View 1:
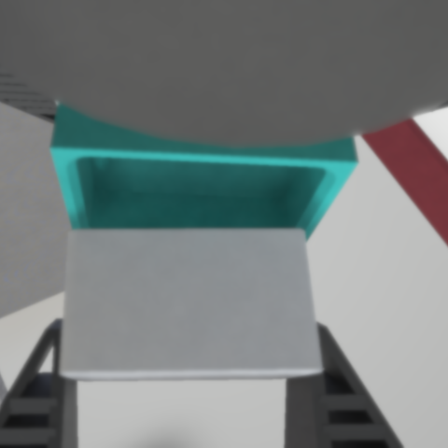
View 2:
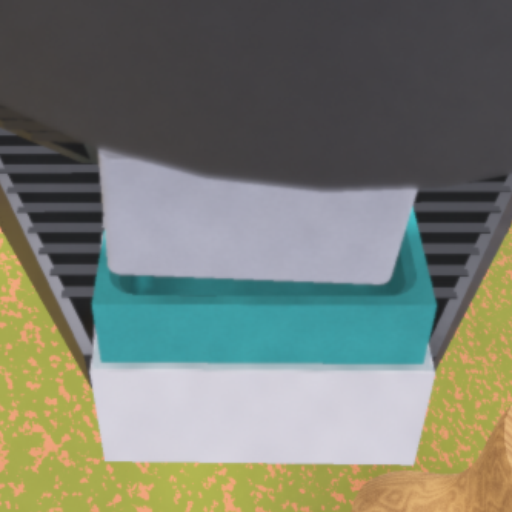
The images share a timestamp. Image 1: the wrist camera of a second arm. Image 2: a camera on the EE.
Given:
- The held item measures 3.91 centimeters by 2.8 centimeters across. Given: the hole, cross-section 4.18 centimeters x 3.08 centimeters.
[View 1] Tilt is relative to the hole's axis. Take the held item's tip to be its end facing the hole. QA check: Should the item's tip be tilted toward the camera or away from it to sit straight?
The tip should be tilted 7° away from the camera.
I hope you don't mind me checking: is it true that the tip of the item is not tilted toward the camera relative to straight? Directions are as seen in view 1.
No
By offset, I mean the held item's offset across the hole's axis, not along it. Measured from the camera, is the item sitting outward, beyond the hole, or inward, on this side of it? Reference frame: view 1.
Outward
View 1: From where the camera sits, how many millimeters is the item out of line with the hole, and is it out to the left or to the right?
2.2 mm, to the left
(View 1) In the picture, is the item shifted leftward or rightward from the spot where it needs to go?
It's shifted leftward.
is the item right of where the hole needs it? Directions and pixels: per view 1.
no
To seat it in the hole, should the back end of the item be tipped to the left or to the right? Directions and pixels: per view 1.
left
